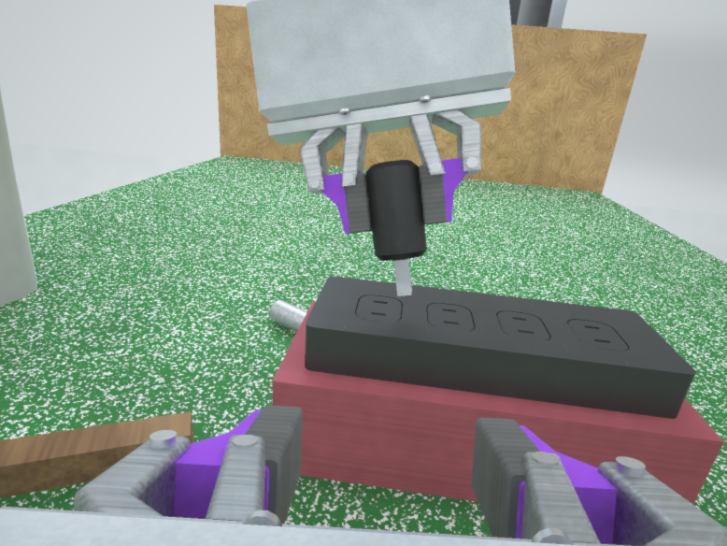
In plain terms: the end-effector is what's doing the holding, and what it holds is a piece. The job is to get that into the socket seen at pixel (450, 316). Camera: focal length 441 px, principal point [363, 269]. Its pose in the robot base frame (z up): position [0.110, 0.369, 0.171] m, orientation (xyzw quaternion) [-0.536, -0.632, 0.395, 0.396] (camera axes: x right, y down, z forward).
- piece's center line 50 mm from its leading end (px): [393, 184]
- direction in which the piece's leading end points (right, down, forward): [0.11, 0.99, 0.07]
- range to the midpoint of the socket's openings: 21.6 cm
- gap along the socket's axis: 12.0 mm
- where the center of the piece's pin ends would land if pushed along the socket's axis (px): [402, 317]

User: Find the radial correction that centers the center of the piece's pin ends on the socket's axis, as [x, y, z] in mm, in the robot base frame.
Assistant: [-7.1, 22.7, 0.0]

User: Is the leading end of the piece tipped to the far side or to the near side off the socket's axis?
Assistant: near side

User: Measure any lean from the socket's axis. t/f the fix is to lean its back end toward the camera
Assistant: true

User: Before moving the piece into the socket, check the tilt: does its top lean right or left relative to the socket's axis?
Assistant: left

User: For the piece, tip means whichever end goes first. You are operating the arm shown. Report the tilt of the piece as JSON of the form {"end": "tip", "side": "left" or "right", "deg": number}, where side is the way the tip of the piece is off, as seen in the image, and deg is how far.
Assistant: {"end": "tip", "side": "right", "deg": 13.9}

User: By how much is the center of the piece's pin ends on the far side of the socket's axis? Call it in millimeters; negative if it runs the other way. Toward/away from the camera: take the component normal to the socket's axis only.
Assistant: -9.0

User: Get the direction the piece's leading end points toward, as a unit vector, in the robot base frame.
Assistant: [0.28, 0.22, -0.93]

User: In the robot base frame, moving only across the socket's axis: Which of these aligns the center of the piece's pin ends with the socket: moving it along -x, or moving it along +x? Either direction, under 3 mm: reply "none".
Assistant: -x

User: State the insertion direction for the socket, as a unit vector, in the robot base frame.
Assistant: [0.00, 0.00, -1.00]

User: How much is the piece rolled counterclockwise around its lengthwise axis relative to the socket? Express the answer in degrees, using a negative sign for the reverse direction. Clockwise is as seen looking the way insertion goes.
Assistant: 0.0
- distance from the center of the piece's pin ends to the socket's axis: 23.8 mm
